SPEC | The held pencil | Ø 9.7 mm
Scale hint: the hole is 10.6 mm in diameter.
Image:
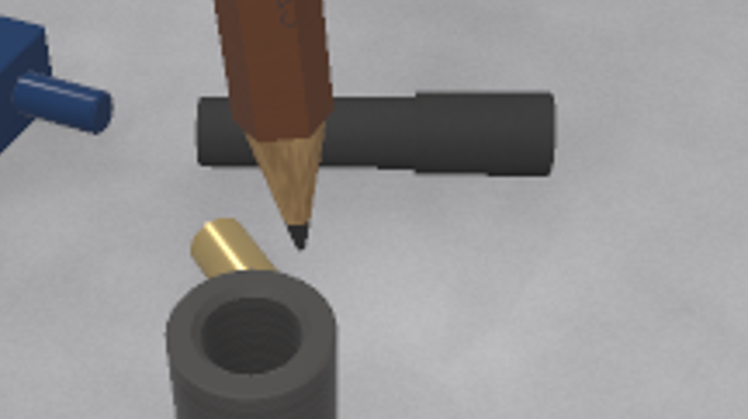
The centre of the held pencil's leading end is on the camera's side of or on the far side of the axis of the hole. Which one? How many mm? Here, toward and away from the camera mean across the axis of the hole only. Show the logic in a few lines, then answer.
Leading end at (301, 247), hole at (250, 329)
Gap along the axis ≈ 6.2 mm
Pushed straight in, it lands at (302, 288)
Its miss has a component of 37.8 px away from the camera
Scale that way ≈ 7.16 px/mm
Offset = 37.8 / 7.16 = 5.3 mm
So: Far side, 5.3 mm
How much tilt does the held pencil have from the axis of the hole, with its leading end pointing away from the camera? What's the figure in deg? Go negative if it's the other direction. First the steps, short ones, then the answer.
Leading end at (301, 247)
20 mm back along its center line: (279, 84)
If it were straight, that would be at (296, 96)
The difference has a component of 13.9 px away from the camera
At about 6.91 px/mm, that's 13.9 / 6.91 = 2.0 mm
Its tail end leans asin(2.0 / 20) = 6° that way, so its leading end points towards the camera
So: -6
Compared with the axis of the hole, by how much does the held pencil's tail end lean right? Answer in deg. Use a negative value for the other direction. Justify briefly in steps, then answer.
Leading end at (301, 247)
20 mm back along its center line: (279, 84)
If it were straight, that would be at (296, 96)
The difference has a component of 16.4 px left
At about 10.83 px/mm, that's 16.4 / 10.83 = 1.5 mm
Its tail end leans asin(1.5 / 20) = 4° that way, so its leading end points right
So: -4
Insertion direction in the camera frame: [0.08, 0.69, 0.72]
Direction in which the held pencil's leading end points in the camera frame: [0.15, 0.76, 0.64]
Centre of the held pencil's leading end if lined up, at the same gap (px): (248, 288)
